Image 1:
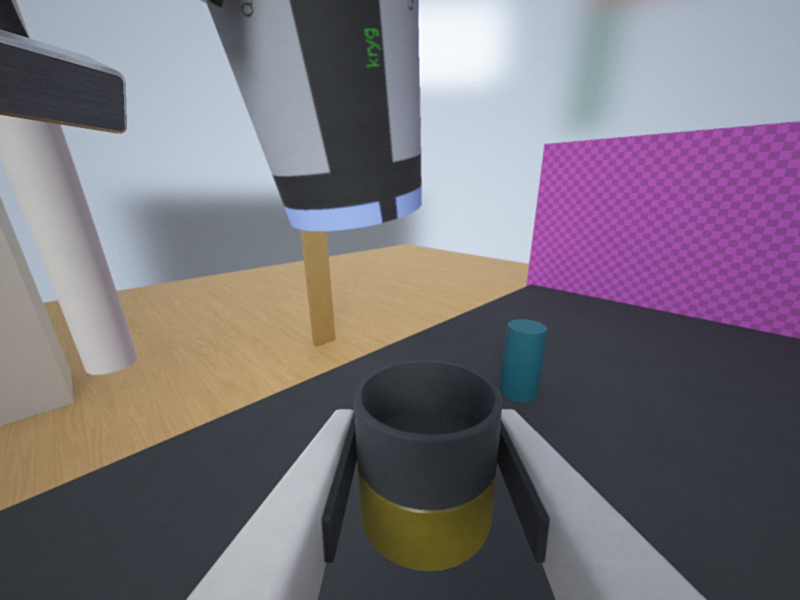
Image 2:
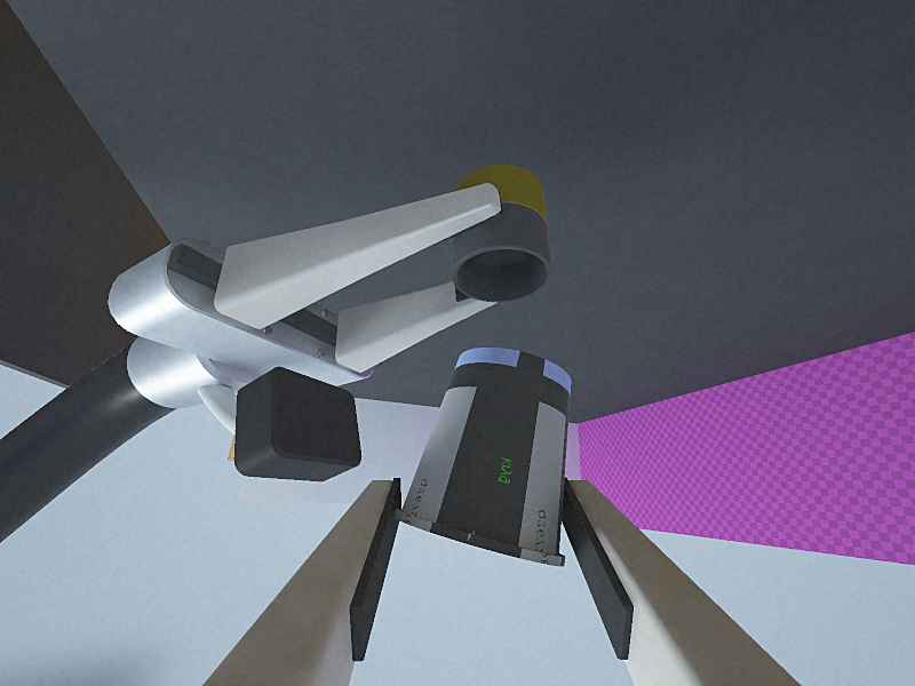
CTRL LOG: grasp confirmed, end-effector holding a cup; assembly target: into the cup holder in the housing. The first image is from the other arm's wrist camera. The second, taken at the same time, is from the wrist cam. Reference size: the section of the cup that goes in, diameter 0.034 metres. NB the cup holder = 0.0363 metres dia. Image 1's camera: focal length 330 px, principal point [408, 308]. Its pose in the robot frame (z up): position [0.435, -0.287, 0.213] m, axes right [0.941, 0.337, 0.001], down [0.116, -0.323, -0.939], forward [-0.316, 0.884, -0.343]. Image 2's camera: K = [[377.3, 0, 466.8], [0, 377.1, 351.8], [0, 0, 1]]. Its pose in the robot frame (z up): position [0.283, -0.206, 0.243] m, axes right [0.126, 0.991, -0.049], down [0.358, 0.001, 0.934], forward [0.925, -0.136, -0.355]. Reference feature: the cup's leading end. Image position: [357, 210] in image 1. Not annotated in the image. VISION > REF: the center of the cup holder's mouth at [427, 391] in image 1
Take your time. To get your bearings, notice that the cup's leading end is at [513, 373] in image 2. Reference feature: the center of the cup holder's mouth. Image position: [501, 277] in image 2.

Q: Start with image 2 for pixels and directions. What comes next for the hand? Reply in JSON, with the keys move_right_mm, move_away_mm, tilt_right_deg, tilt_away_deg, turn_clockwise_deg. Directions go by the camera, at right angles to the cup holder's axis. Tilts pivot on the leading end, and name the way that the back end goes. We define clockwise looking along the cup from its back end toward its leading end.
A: {"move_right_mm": -2.6, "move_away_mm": 20.7, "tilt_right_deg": 14, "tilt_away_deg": 2, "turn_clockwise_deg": 0}
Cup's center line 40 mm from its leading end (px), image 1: [319, 10]
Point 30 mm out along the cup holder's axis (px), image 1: [429, 284]
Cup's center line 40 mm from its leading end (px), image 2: [482, 512]
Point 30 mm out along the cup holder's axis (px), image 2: [504, 346]
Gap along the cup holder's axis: 48 mm
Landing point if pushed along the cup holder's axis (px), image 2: [506, 244]
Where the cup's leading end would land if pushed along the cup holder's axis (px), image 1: [364, 374]
